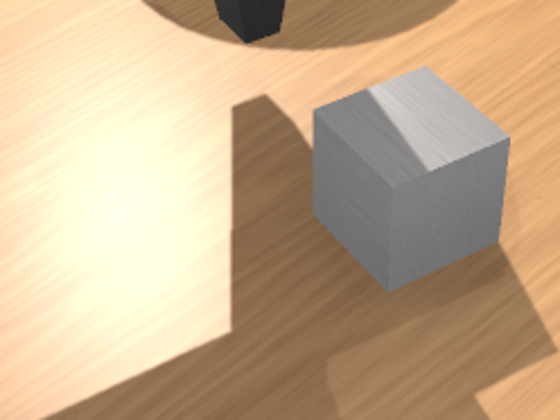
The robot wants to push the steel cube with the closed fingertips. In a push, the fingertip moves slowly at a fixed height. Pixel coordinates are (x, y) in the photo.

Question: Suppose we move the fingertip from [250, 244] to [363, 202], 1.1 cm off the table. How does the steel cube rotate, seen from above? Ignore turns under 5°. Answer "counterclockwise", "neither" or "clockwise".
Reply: neither
